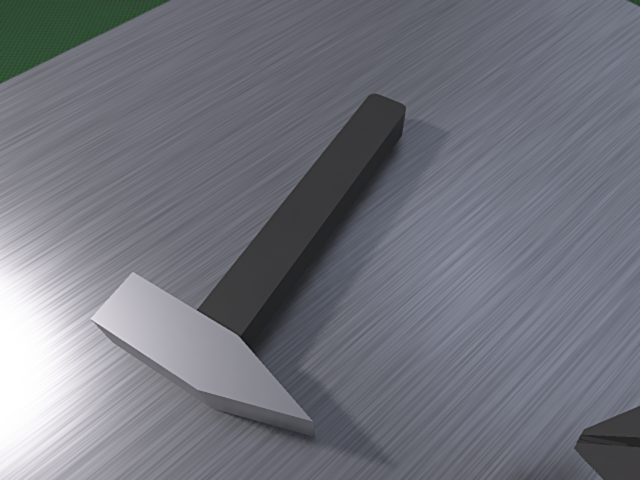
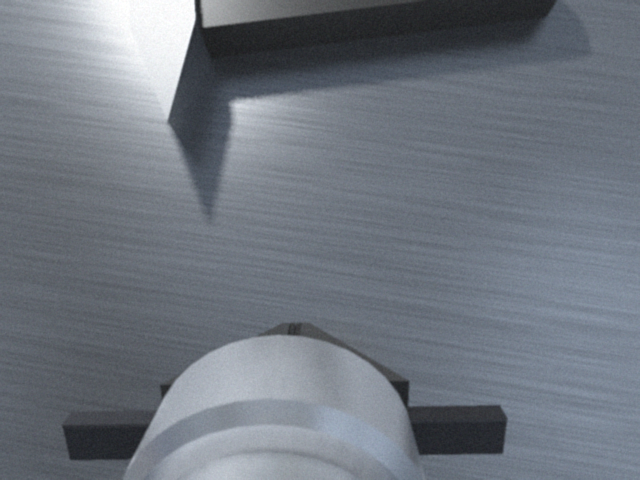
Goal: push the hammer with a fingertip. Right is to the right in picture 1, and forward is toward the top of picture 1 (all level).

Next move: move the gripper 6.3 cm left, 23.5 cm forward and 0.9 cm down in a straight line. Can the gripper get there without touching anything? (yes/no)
yes
